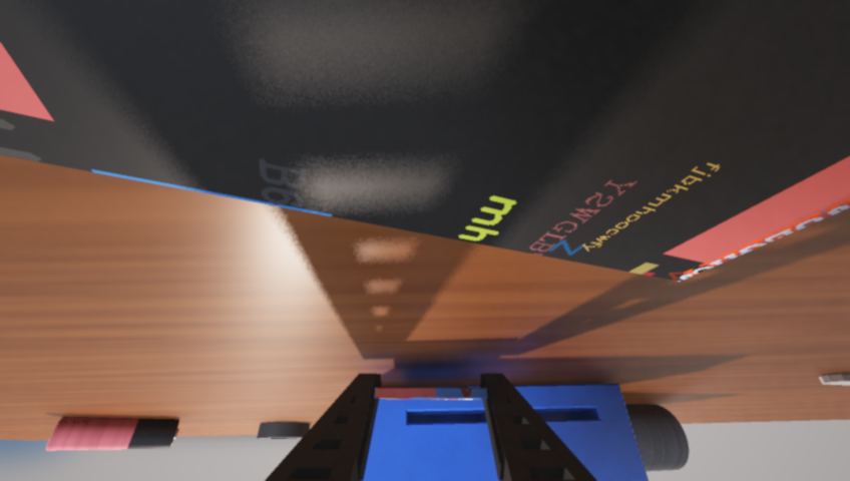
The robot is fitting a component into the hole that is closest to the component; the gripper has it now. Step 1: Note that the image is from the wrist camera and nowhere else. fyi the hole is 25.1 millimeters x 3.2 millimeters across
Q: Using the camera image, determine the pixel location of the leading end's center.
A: [430, 395]
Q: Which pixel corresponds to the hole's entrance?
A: [448, 416]
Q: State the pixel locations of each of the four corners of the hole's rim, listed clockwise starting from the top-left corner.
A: [407, 411], [488, 409], [489, 421], [407, 423]
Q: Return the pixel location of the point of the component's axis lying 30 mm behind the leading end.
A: [431, 393]
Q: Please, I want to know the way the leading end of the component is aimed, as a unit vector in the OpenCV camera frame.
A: [-0.01, 0.46, 0.89]
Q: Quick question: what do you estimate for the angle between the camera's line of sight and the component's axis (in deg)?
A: 1.0°
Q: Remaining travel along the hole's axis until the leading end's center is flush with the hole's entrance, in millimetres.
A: Unclear from nearly end-on: roughly 4 to 16 mm. A side view would settle it.
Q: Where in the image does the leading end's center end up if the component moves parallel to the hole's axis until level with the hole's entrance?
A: [429, 398]
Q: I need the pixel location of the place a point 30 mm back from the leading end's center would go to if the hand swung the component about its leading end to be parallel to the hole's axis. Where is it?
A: [436, 377]
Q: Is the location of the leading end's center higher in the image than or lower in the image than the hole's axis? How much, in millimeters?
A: higher, 4.9 mm
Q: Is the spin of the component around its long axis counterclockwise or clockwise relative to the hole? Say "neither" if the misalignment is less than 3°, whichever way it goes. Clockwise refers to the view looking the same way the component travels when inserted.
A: neither
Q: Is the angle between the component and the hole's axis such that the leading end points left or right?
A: right
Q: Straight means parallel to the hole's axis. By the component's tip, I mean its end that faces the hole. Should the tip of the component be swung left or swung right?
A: It should be swung left.
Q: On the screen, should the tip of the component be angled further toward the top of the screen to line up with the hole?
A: No
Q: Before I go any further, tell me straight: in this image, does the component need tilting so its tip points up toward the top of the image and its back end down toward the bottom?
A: No
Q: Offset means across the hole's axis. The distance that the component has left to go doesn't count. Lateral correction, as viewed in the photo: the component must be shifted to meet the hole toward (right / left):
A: Right
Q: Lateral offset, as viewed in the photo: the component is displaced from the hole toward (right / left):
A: Left
